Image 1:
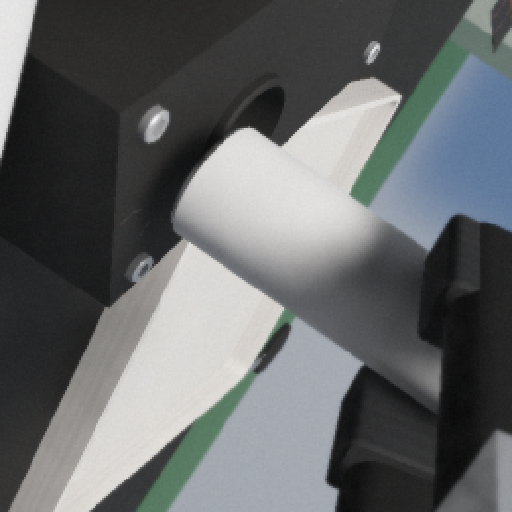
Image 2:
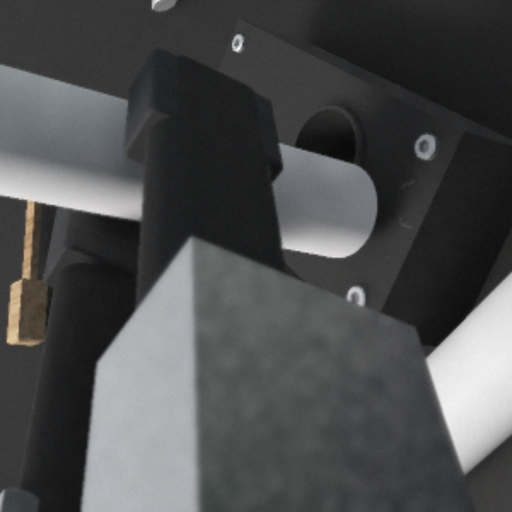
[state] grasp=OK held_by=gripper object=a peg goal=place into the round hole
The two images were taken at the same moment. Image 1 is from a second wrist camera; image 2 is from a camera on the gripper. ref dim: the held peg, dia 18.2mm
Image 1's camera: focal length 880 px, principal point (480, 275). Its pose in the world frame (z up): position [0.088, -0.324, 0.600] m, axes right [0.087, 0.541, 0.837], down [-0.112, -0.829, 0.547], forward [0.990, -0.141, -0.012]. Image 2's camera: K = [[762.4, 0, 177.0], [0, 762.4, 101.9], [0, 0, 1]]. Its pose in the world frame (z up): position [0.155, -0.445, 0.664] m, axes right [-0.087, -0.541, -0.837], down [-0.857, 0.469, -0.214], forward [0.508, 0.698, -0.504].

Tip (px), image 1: (210, 177)
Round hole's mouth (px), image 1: (249, 137)
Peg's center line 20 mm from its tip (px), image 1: (327, 258)
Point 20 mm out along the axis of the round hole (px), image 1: (354, 207)
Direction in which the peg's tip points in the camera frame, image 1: [-0.82, -0.57, -0.01]
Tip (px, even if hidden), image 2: (343, 210)
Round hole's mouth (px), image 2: (322, 153)
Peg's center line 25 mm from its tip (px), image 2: (242, 186)
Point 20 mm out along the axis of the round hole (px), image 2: (247, 134)
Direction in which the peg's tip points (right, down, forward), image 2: [0.82, 0.24, 0.52]
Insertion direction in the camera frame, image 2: [0.84, 0.21, 0.50]
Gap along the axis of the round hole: 3.2 mm
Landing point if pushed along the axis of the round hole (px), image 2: (356, 213)
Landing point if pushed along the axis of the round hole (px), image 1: (191, 165)
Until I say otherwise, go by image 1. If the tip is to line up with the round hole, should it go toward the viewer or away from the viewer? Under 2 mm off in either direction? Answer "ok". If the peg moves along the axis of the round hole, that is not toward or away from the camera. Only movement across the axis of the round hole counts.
Away
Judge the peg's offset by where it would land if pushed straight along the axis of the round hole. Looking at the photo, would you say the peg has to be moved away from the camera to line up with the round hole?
Yes
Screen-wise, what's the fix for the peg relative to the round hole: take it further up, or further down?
Take it further up on the screen.
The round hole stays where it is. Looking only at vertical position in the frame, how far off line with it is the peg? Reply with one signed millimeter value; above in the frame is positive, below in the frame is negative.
-8.1 mm
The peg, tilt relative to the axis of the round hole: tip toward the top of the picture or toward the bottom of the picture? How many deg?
2° up
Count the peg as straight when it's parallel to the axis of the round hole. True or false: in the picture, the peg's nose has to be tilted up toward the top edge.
False
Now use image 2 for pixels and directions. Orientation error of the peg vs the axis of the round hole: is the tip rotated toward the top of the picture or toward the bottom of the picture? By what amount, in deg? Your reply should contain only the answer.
2° down
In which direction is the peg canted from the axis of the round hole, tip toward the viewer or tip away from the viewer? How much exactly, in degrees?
1° away
